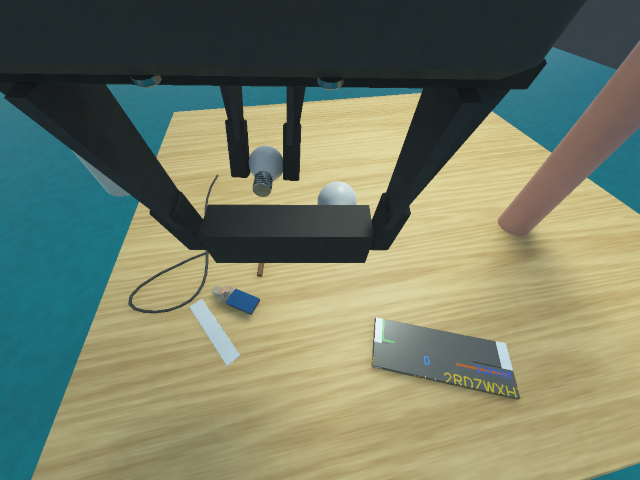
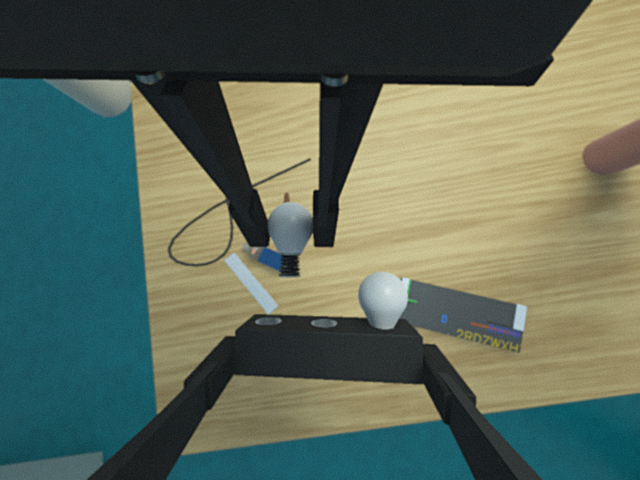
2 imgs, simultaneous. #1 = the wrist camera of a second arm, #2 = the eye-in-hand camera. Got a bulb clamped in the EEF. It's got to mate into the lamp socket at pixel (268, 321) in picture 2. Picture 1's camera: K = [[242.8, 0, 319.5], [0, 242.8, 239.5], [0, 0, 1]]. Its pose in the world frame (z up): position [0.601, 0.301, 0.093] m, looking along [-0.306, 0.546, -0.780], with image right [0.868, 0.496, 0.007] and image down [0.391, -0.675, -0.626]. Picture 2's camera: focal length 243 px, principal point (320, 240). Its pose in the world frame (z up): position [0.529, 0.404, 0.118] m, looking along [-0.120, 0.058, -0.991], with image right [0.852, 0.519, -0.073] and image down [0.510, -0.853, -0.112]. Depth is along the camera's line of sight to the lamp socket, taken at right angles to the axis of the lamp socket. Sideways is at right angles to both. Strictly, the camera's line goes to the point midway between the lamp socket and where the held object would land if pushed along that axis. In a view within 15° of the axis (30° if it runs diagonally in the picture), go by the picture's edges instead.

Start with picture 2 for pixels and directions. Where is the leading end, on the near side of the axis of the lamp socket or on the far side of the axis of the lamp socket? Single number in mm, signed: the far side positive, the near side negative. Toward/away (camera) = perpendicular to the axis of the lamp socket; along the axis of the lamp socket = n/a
-3

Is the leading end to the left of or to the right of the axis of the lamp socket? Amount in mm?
10 mm right
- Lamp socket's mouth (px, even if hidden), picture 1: (237, 220)
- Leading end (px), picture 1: (261, 190)
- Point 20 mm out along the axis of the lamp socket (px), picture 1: (243, 194)
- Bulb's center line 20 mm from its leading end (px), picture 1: (265, 170)
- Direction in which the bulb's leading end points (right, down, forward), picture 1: [0.01, 0.81, -0.58]
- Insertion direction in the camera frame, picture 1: [0.01, 0.83, -0.56]
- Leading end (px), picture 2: (289, 276)
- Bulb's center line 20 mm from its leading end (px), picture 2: (290, 238)
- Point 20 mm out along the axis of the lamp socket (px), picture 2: (269, 282)
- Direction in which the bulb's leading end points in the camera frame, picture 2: [-0.02, 1.00, -0.06]
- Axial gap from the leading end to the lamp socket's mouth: 23 mm
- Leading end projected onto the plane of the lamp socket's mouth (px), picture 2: (289, 321)
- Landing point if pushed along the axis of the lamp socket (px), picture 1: (256, 219)
